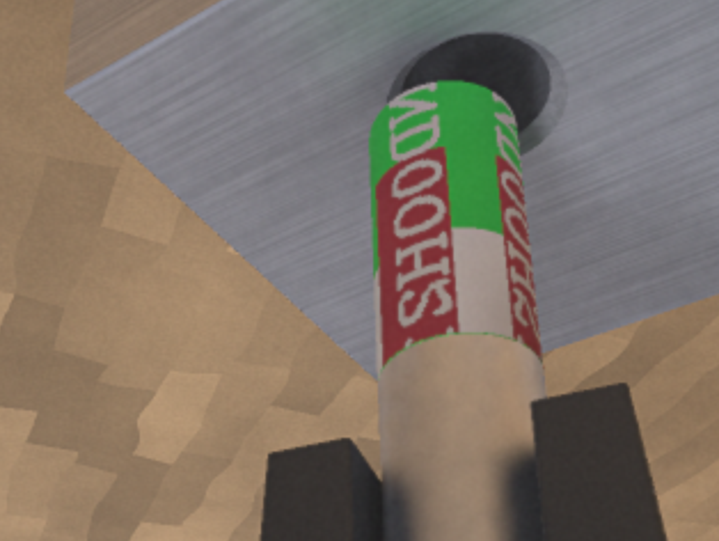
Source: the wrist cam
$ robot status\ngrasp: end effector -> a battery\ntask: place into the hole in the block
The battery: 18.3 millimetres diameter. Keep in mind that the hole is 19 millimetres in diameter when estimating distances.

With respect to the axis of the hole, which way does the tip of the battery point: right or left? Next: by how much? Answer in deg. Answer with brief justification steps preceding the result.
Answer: Tip at [442, 136]
50 mm back along its center line: [468, 489]
If it were straight, that would be at [467, 490]
The difference has a component of 1.3 px right
At about 9.53 px/mm, that's 1.3 / 9.53 = 0.1 mm
Its tail end leans asin(0.1 / 50) = 0° that way
So: 0°

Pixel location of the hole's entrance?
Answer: [476, 105]

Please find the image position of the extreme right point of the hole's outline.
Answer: [552, 94]

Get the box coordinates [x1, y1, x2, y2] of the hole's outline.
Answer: [401, 44, 552, 159]

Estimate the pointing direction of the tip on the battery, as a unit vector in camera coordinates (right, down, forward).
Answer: [0.00, -0.90, 0.44]

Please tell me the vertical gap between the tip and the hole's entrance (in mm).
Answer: 5.1 mm

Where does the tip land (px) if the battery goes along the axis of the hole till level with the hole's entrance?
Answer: [439, 106]
